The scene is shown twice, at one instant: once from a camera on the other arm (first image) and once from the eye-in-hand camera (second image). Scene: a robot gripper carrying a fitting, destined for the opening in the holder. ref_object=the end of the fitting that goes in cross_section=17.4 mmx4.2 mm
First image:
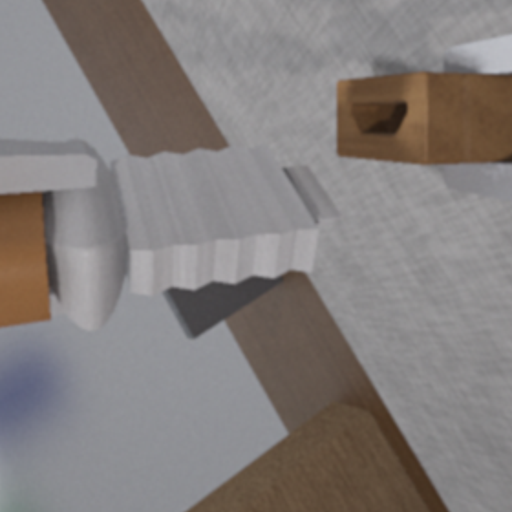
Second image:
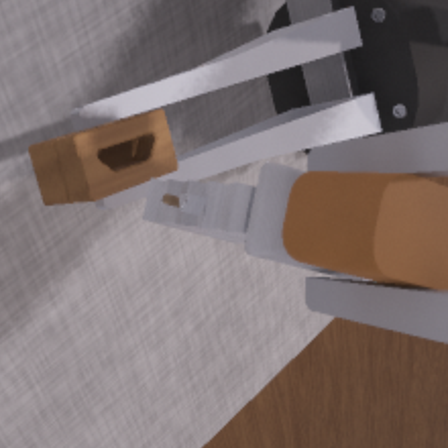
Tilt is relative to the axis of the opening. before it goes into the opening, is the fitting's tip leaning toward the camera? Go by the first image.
yes

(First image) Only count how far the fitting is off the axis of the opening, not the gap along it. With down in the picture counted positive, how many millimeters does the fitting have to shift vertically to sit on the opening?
-15 mm

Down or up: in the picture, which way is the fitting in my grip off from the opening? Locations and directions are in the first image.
down

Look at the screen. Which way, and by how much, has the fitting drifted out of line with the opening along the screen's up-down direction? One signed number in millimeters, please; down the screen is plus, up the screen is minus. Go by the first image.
+15 mm

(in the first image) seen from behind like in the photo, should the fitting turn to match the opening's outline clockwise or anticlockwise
anticlockwise

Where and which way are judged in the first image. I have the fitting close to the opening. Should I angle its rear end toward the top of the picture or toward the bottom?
Top

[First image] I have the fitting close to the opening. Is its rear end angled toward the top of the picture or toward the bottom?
Bottom
